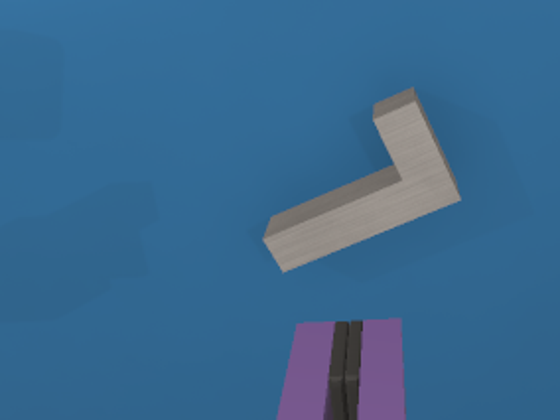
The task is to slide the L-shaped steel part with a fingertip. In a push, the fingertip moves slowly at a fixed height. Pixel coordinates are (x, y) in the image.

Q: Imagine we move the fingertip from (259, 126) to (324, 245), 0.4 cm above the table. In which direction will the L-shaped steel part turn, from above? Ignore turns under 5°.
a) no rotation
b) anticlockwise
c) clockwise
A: b
